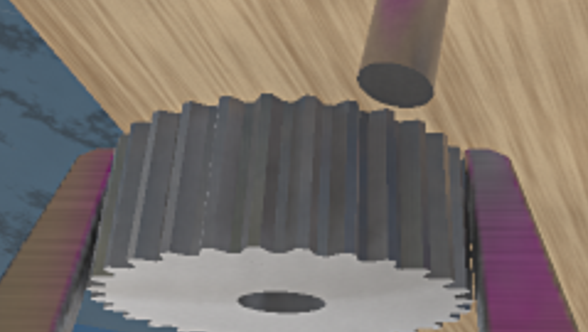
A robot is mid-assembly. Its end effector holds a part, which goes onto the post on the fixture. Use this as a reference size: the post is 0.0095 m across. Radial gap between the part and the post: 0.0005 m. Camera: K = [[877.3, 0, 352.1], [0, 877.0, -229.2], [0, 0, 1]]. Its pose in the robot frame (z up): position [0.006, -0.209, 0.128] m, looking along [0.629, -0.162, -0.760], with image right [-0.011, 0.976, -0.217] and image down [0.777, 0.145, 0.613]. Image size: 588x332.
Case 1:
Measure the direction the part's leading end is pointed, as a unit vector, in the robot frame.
[-0.13, -0.20, -0.97]
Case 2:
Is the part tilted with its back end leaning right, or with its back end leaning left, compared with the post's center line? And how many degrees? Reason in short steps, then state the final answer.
Leading end at (290, 166)
10 mm back along its center line: (285, 250)
If it were straight, that would be at (268, 244)
The difference has a component of 17.4 px right
At about 8.23 px/mm, that's 17.4 / 8.23 = 2.1 mm
Its back end leans asin(2.1 / 10) = 12° that way, so its leading end points left
Answer: 12° right
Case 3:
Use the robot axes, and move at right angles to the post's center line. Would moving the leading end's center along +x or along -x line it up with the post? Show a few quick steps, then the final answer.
Move right ≈ 10.3 mm, along [0.12, 0.99, 0.00]
Move farther from the camera ≈ -15.9 mm, along [0.99, -0.12, 0.00]
x: 10.3 × 0.12 + -15.9 × 0.99 = -14.5 mm
Answer: -x
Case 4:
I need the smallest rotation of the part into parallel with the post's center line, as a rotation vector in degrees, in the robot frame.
[11, -8, 0]
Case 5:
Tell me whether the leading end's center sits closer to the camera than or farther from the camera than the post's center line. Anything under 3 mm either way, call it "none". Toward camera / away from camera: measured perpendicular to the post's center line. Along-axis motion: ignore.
farther
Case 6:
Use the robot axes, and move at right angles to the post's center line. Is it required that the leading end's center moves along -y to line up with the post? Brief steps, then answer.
Move right ≈ 10.3 mm, along [0.12, 0.99, 0.00]
Move farther from the camera ≈ -15.9 mm, along [0.99, -0.12, 0.00]
y: 10.3 × 0.99 + -15.9 × -0.12 = 12.1 mm
Answer: no
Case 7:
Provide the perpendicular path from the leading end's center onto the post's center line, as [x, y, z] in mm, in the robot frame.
[-14.6, 12.2, 0.0]
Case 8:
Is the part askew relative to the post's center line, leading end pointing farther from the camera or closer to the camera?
closer
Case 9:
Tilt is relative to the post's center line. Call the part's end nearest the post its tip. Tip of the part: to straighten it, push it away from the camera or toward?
Away
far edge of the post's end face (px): (389, 105)
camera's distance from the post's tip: 11.4 cm
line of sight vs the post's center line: 59°
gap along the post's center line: 5.5 mm
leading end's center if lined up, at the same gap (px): (386, 127)
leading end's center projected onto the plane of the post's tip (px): (301, 126)
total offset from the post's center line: 19.0 mm
